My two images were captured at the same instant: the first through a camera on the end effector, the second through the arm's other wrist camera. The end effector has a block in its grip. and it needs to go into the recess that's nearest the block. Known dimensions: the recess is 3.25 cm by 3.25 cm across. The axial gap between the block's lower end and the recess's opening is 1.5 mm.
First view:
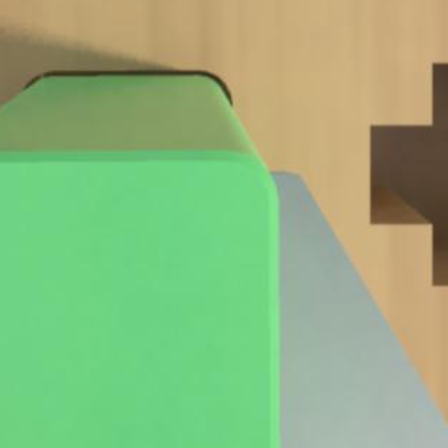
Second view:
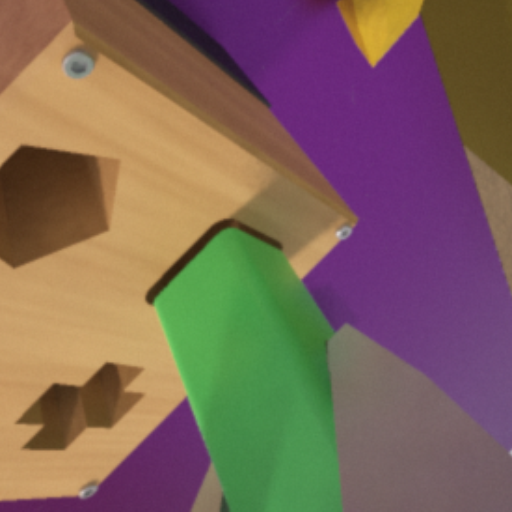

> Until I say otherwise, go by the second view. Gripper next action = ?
It's lined up and straight, so slide it straight in.
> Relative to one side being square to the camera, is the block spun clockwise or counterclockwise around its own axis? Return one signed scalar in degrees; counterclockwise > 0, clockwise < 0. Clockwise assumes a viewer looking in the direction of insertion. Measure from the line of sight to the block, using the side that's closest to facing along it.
25
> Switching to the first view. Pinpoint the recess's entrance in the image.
(126, 177)
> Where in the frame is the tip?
(126, 174)
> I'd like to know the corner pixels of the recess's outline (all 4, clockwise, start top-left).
(18, 71), (232, 69), (233, 282), (20, 283)
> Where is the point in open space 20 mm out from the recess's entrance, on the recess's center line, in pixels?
(123, 198)
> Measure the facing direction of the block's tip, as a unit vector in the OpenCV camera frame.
[0.01, -0.03, 1.00]
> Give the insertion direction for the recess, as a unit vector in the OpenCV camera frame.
[0.01, -0.03, 1.00]
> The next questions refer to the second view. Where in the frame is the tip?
(221, 276)
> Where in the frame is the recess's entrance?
(218, 272)
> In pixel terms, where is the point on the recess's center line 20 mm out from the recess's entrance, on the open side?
(248, 332)
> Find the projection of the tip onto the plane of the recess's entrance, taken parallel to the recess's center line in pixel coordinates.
(219, 272)
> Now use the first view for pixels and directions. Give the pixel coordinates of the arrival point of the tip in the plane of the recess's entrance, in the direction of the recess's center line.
(126, 173)
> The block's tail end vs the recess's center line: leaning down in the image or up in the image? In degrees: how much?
0°
